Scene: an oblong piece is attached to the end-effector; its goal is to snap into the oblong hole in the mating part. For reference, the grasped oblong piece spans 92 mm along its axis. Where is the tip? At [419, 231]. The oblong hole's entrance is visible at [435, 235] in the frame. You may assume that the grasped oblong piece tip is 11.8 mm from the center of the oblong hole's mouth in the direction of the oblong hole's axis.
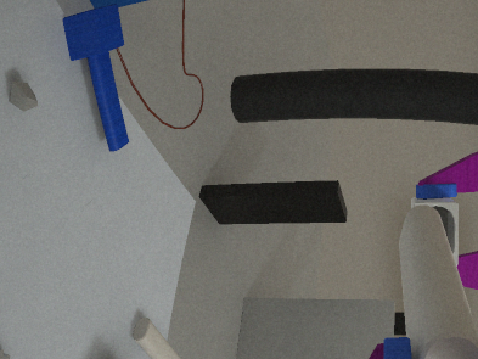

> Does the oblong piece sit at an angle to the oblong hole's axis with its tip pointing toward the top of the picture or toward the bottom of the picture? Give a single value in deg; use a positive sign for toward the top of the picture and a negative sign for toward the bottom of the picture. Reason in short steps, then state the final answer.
Tip at [419, 231]
50 mm back along its center line: [431, 291]
If it were straight, that would be at [427, 254]
The difference has a component of 37.8 px toward the bottom of the picture
At about 3.15 px/mm, that's 37.8 / 3.15 = 12.0 mm
Its tail end leans asin(12.0 / 50) = 14° that way, so its tip points toward the top of the picture
Final answer: +14

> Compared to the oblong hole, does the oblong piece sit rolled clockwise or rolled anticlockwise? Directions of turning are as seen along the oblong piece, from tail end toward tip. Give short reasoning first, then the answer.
Across its tip, its midline runs from [404, 228] to [434, 235]
Matched to the oblong hole, that would run from [403, 232] to [435, 231]
So it's rolled about 15° clockwise
Final answer: clockwise

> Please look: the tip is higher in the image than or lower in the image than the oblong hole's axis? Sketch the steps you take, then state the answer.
Tip at [419, 231], oblong hole at [435, 235]
Gap along the axis ≈ 11.8 mm
Pushed straight in, it lands at [418, 227]
Its miss has a component of 7.1 px toward the top of the picture
Scale that way ≈ 2.29 px/mm
Offset = 7.1 / 2.29 = 3.1 mm
Final answer: higher
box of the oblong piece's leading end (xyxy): [401, 206, 438, 255]
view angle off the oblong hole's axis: 10°
